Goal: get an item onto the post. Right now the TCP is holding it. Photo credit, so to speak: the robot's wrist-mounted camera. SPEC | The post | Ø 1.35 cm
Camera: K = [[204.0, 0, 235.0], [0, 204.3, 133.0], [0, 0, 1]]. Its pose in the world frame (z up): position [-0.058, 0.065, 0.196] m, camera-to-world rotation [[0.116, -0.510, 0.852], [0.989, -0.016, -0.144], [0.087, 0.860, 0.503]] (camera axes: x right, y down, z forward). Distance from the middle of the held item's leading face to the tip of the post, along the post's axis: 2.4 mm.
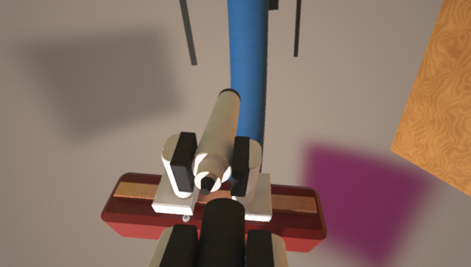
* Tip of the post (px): (205, 191)
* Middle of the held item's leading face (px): (224, 209)
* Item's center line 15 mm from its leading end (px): (221, 245)
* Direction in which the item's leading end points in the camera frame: [0.03, -0.62, 0.79]
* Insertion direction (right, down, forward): [0.07, -0.50, 0.87]
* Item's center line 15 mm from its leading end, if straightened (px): (220, 242)
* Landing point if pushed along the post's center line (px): (225, 204)

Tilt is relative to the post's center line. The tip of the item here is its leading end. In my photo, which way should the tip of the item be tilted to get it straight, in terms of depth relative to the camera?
Away from the camera

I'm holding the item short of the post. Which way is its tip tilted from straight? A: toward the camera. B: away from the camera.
A

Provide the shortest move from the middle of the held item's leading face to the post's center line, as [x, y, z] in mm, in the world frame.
[-0.3, -7.9, -8.1]

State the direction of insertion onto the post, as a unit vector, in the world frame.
[1.00, -0.05, 0.01]

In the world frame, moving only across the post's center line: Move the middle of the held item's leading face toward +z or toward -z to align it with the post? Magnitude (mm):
8 mm -z

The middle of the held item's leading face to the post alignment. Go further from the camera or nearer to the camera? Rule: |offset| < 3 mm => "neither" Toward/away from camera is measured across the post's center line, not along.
Nearer

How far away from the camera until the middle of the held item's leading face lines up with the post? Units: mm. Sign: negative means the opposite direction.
-6

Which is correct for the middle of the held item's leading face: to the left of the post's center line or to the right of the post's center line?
Right
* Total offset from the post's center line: 11 mm
